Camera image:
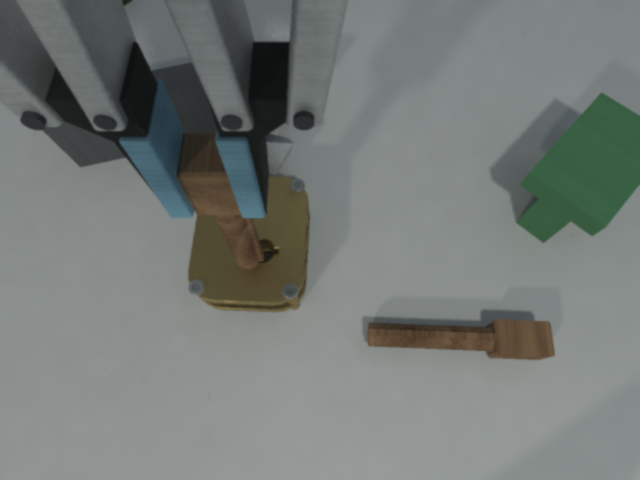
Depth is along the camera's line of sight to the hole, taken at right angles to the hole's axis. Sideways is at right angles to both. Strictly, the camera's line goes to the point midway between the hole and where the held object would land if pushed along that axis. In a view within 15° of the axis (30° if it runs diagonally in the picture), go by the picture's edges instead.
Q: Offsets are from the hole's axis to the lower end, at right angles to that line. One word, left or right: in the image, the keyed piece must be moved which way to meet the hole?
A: right
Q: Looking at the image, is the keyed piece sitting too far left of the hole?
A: Yes
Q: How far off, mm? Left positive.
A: 7 mm
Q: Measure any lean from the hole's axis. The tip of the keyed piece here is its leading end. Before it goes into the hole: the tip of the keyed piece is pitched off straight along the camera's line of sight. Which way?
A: Toward the lens
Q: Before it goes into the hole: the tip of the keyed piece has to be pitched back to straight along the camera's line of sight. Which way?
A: Away from the lens
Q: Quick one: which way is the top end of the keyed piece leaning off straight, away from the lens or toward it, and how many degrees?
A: Away from the lens, 1.8°
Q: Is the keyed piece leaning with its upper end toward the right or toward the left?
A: Its upper end is leaning toward the right.
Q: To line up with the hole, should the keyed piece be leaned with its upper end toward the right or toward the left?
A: Its upper end should be leaned toward the left.
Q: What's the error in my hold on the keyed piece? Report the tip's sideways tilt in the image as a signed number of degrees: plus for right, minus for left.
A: -2.7°
